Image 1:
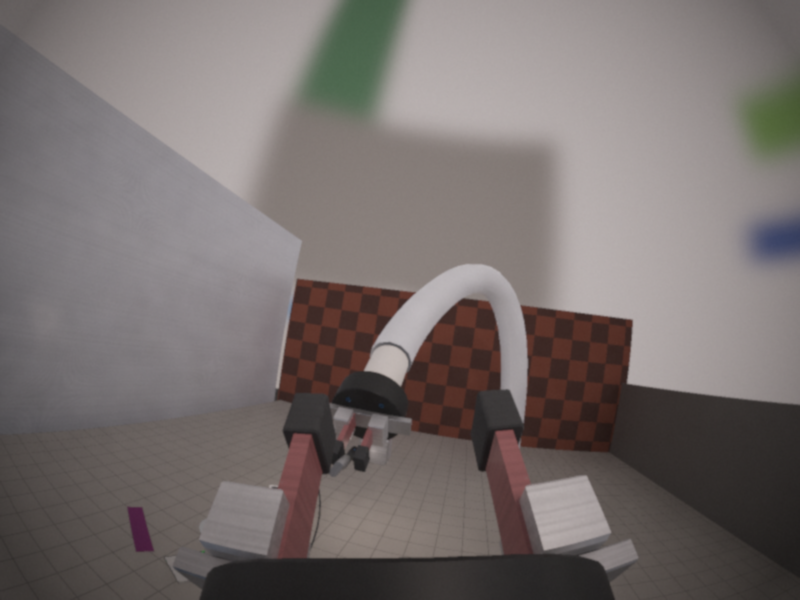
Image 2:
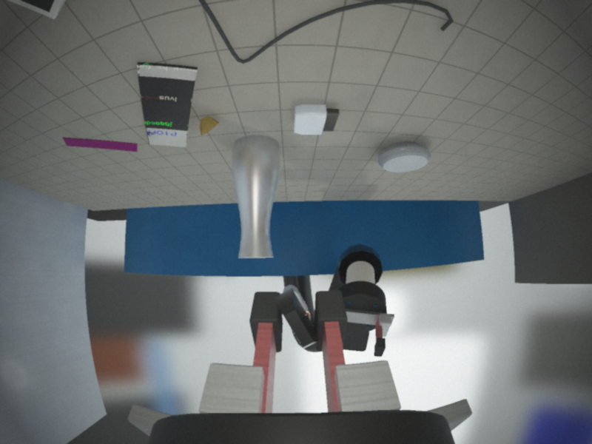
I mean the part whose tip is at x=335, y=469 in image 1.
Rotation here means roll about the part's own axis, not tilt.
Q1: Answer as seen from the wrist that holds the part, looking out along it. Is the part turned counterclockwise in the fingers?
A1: yes

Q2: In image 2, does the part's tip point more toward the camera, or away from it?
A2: away
